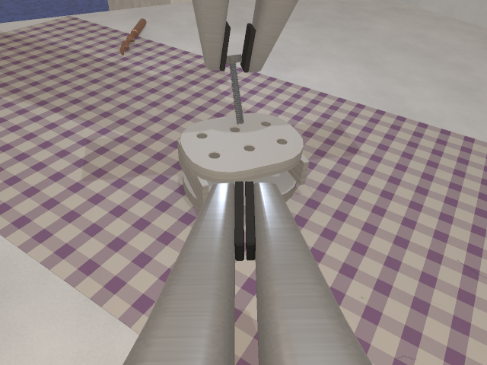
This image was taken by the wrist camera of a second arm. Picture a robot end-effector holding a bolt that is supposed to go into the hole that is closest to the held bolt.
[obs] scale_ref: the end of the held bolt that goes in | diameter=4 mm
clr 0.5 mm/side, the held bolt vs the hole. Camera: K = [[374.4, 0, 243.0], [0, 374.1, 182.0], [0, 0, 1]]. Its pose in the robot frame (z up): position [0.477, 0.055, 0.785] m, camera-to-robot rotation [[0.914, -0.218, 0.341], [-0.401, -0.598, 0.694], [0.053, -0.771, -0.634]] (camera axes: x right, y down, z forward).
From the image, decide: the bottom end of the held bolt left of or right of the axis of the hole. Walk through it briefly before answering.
Tip at (240, 123), hole at (235, 129)
Gap along the axis ≈ 0.8 mm
Pushed straight in, it lands at (240, 124)
Its miss has a component of 4.9 px right
Scale that way ≈ 1.99 px/mm
Offset = 4.9 / 1.99 = 2.5 mm
Final answer: right
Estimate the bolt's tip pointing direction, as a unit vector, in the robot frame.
[0.03, -0.36, -0.93]
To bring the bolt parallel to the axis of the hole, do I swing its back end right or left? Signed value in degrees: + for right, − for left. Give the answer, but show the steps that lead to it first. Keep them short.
Tip at (240, 123)
30 mm back along its center line: (232, 61)
If it were straight, that would be at (243, 65)
The difference has a component of 11.7 px left
At about 2.14 px/mm, that's 11.7 / 2.14 = 5.5 mm
Its back end leans asin(5.5 / 30) = 11° that way, so its tip points right
Final answer: 11
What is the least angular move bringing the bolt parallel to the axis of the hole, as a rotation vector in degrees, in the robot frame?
[21, 2, 0]
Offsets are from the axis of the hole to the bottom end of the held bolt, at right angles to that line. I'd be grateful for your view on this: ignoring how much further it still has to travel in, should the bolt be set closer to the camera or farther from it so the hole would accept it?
closer
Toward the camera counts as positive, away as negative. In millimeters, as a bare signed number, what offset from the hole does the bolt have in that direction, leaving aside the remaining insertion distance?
-4.7
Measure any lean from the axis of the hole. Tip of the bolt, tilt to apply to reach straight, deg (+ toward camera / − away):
-19°
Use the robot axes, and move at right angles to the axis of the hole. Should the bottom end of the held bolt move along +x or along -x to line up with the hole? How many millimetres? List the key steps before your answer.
Move right ≈ -2.5 mm, along [0.91, -0.41, 0.00]
Move farther from the camera ≈ -4.7 mm, along [0.41, 0.91, 0.00]
x: -2.5 × 0.91 + -4.7 × 0.41 = -4.2 mm
Final answer: -x, 4.2 mm
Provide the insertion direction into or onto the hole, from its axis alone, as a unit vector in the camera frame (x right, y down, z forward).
[-0.05, 0.77, 0.63]
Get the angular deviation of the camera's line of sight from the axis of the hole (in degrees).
59 deg
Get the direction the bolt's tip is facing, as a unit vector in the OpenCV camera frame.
[0.13, 0.93, 0.35]
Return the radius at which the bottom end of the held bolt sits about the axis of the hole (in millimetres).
5.3 mm
